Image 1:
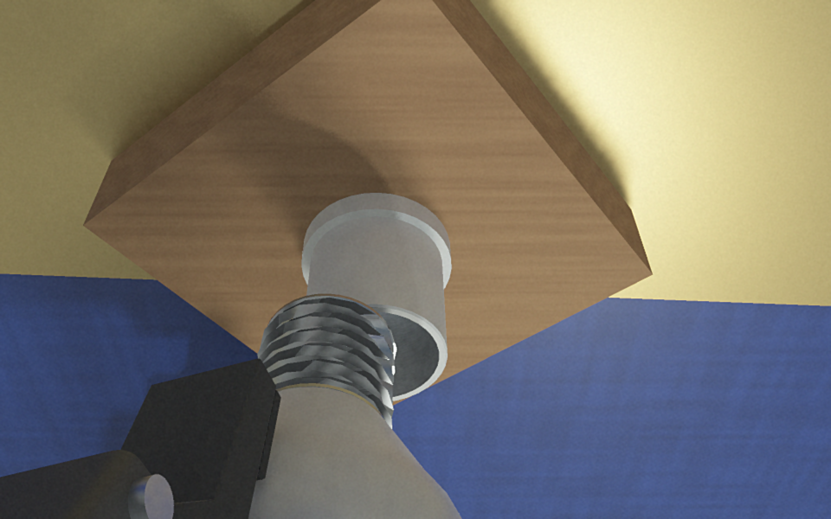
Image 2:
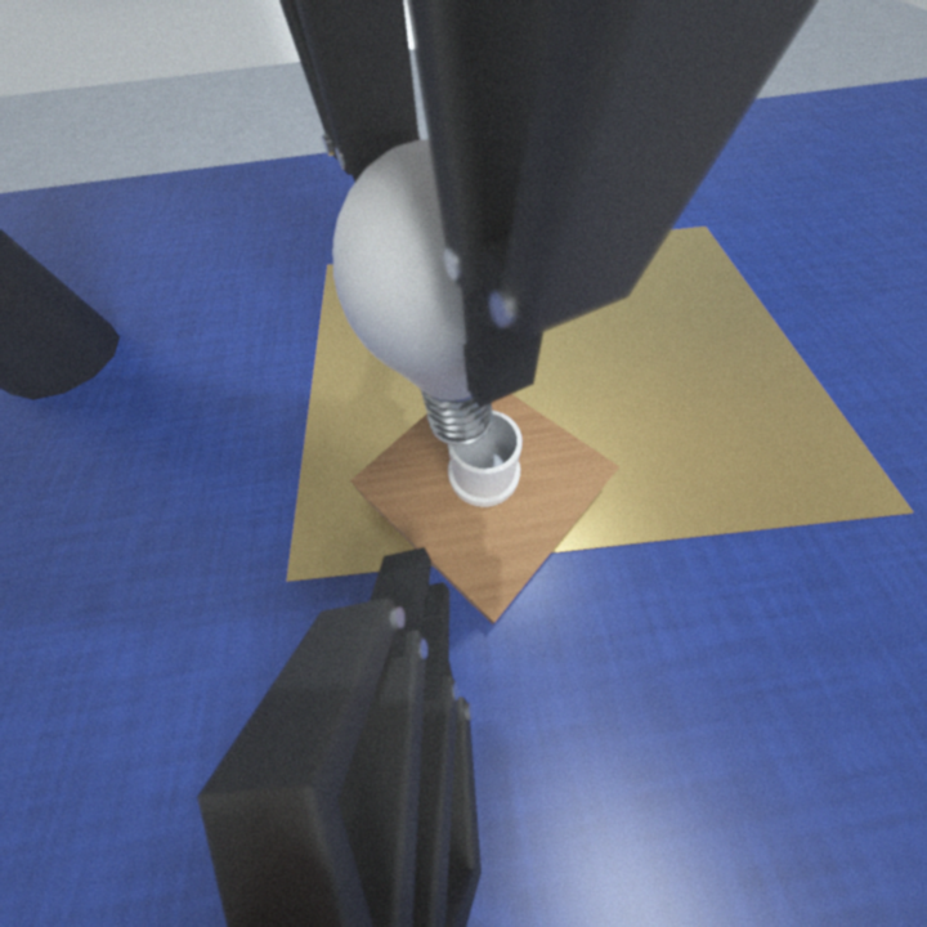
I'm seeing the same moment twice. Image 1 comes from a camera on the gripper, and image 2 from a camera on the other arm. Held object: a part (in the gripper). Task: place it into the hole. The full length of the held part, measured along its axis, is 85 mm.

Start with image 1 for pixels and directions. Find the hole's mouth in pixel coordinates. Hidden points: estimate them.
[373, 357]

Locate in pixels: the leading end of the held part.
[329, 342]

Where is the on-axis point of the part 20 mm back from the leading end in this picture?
[319, 417]

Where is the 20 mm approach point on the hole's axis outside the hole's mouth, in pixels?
[371, 439]

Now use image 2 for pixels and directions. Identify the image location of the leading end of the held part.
[461, 422]

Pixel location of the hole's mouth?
[484, 439]

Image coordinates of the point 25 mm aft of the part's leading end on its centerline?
[454, 374]

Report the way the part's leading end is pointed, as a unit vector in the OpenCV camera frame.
[0.08, 0.55, 0.83]

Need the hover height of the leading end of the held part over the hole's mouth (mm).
3 mm

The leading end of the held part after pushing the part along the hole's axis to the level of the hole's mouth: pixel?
[461, 426]

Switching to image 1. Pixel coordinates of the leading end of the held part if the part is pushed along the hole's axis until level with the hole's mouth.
[330, 330]

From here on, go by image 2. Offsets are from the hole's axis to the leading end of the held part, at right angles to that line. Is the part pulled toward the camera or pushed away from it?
pushed

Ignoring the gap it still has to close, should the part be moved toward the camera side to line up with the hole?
Yes

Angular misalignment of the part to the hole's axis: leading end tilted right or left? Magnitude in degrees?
Right, 2 deg

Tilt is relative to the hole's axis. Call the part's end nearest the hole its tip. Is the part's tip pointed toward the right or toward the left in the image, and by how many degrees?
Toward the right, 2°

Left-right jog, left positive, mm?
-9 mm

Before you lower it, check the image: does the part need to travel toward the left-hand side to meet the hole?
No

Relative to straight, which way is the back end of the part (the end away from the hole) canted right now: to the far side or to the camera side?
Far side
